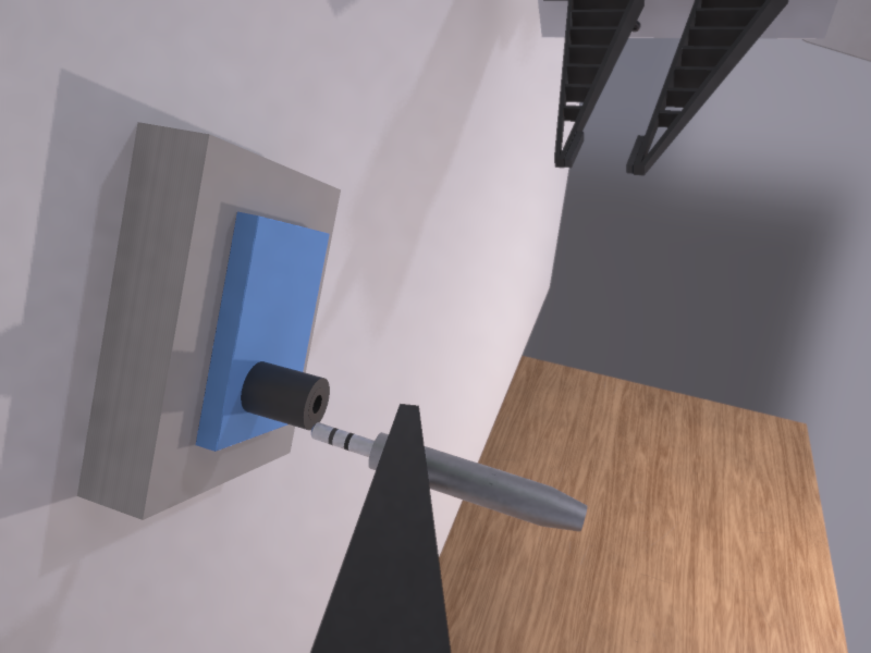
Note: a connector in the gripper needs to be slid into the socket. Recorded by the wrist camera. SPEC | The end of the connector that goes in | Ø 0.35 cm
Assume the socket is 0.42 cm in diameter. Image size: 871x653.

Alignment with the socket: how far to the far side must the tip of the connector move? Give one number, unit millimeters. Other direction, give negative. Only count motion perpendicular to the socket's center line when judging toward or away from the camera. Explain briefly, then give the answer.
Tip at (313, 429), socket at (317, 404)
Gap along the axis ≈ 2.9 mm
Pushed straight in, it lands at (300, 426)
Its miss has a component of 8.8 px to the near side
Scale that way ≈ 1.93 px/mm
Offset = 8.8 / 1.93 = 4.6 mm
Answer: 4.6
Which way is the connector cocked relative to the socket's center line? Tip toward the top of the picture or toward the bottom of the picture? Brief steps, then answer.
Tip at (313, 429)
50 mm back along its center line: (553, 508)
If it were straight, that would be at (555, 501)
The difference has a component of 7.6 px toward the bottom of the picture
At about 5.53 px/mm, that's 7.6 / 5.53 = 1.4 mm
Its back end leans asin(1.4 / 50) = 2° that way, so its tip points toward the top of the picture
Answer: Up
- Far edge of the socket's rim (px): (320, 405)
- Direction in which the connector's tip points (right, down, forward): [-0.94, -0.25, 0.24]
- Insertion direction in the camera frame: [-0.94, -0.22, 0.26]
